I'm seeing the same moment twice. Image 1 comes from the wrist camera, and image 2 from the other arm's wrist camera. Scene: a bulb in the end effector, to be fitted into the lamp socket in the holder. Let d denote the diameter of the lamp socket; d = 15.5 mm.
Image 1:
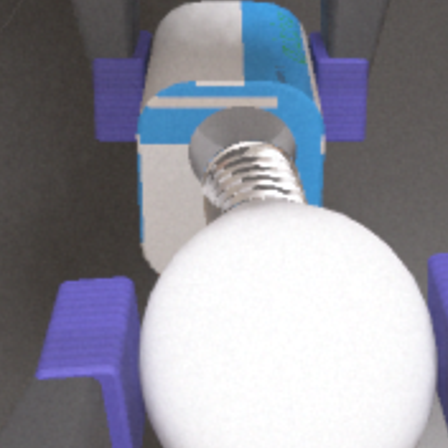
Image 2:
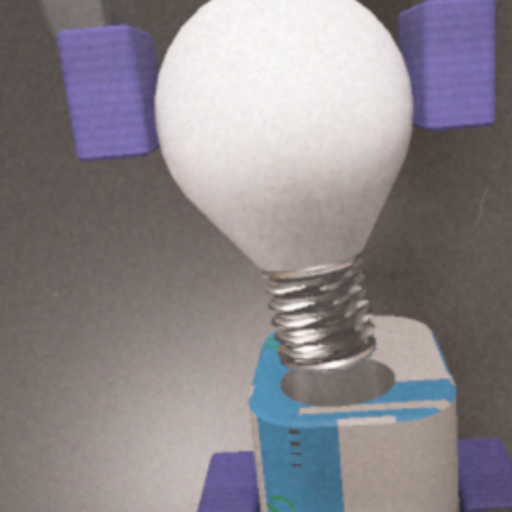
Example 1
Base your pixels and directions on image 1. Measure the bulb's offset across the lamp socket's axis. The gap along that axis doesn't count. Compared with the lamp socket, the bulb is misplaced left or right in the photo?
Right

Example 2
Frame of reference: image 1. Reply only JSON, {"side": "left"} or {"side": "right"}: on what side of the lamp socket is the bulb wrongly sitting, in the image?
{"side": "right"}

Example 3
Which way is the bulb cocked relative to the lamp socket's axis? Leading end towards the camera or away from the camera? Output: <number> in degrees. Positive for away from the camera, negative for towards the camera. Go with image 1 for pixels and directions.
-3.2

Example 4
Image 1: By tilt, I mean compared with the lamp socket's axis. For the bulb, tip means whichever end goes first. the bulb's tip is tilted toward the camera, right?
yes

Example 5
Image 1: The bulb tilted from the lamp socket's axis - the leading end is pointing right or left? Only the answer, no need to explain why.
left

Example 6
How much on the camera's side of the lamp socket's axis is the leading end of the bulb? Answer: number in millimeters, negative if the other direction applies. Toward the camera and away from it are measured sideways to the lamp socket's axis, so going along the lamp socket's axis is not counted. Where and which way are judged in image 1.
-3
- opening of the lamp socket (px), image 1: (242, 153)
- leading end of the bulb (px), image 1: (249, 178)
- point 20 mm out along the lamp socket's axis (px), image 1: (245, 238)
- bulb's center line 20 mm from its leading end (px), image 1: (269, 274)
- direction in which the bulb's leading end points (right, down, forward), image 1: [-0.10, -0.40, 0.91]
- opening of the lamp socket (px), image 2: (337, 379)
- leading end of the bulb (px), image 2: (329, 354)
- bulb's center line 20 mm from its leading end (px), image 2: (302, 212)
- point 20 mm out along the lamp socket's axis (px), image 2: (326, 234)
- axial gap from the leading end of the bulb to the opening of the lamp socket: 3 mm
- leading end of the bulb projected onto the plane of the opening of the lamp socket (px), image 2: (330, 371)
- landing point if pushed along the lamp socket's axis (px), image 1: (249, 169)
